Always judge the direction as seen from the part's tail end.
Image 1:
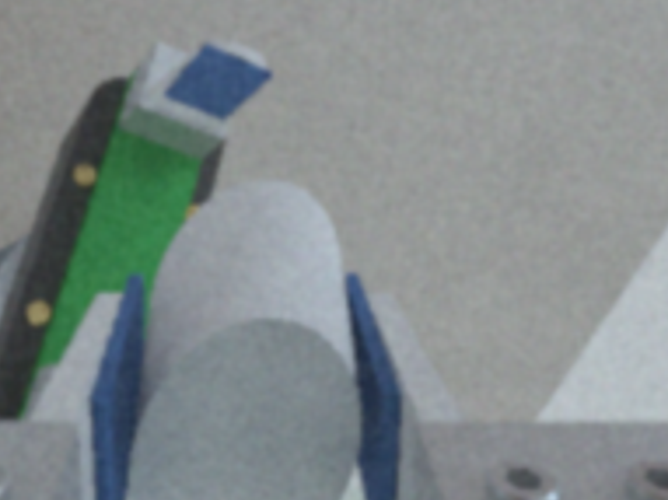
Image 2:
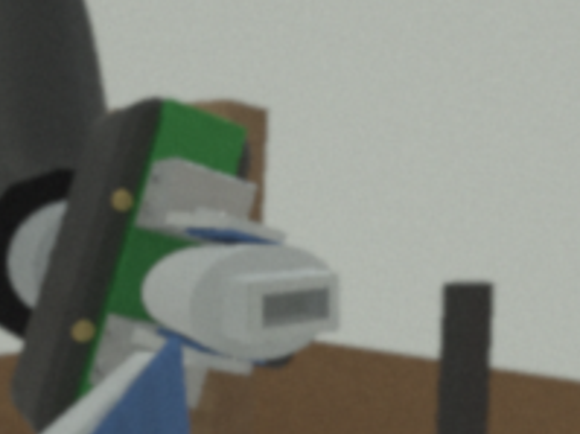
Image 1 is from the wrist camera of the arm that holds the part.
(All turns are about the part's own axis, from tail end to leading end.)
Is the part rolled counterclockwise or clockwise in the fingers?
clockwise
